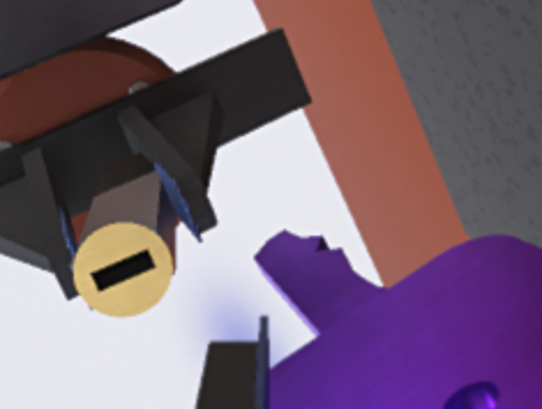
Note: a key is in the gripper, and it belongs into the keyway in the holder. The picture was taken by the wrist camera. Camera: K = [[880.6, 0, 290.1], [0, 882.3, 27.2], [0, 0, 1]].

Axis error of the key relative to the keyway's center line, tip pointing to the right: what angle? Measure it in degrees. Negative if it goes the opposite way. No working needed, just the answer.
-7
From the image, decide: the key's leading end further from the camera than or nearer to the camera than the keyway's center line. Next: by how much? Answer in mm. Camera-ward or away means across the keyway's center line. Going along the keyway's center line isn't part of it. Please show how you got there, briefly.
Tip at (280, 242), keyway at (123, 270)
Gap along the axis ≈ 20.6 mm
Pushed straight in, it lands at (265, 194)
Its miss has a component of 66.0 px nearer to the camera
Scale that way ≈ 6.67 px/mm
Offset = 66.0 / 6.67 = 9.9 mm
=> nearer, 9.9 mm
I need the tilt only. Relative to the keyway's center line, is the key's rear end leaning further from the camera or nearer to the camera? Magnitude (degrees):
nearer, 7°
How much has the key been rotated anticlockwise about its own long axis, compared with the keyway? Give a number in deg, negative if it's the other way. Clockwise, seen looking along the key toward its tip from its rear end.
6
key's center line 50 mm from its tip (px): (449, 395)
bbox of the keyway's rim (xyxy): [89, 248, 156, 292]
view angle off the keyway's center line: 21°
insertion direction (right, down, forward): [-0.12, -0.10, 0.99]
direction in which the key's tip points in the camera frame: [-0.24, 0.03, 0.97]
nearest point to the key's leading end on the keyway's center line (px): (111, 332)
